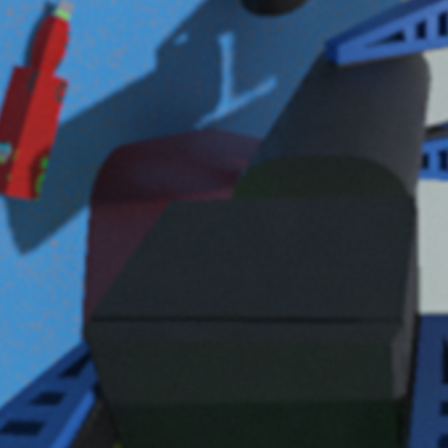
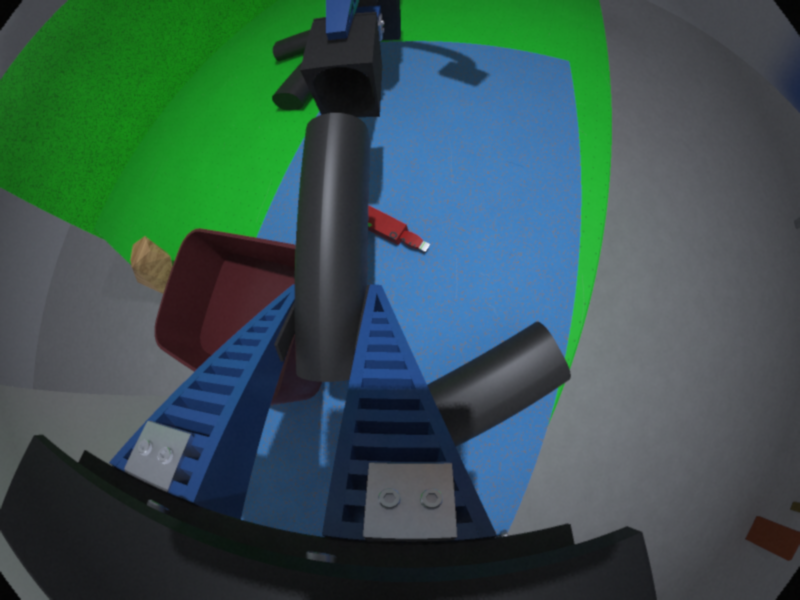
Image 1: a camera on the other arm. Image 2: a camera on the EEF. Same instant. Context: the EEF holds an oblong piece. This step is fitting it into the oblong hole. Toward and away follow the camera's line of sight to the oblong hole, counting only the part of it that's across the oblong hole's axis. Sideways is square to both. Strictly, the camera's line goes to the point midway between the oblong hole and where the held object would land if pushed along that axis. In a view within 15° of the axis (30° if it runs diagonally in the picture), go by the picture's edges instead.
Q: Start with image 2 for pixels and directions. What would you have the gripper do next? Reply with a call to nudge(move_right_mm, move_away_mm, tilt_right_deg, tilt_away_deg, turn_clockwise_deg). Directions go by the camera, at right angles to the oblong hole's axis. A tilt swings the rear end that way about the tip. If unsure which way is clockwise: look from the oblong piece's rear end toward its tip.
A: nudge(0.0, 0.0, 0, 0, 0)
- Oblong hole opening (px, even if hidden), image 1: [298, 276]
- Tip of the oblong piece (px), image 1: [320, 215]
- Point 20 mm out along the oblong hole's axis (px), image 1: [316, 227]
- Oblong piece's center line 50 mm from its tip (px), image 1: [350, 132]
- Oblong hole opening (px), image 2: [344, 94]
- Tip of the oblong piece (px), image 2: [339, 136]
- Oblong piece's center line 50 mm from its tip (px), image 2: [333, 242]
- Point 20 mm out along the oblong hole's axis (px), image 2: [340, 126]
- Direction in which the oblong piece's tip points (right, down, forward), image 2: [0.00, -1.00, -0.01]
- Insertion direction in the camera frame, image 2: [0.01, -1.00, -0.01]
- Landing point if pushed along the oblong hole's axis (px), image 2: [344, 94]
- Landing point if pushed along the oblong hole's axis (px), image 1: [298, 276]
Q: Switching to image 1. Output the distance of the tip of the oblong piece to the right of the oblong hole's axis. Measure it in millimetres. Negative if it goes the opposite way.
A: 0.0
